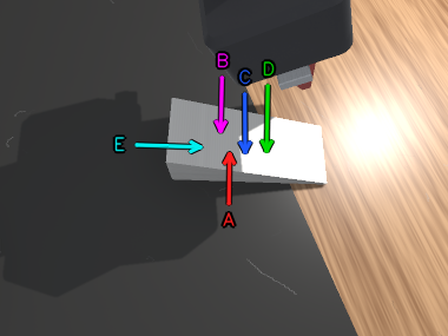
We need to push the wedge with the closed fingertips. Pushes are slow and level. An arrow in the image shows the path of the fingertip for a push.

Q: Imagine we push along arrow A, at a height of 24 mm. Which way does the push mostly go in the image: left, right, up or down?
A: up

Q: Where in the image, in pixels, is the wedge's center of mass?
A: (228, 145)

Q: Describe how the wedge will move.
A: It slides along with almost no turn.
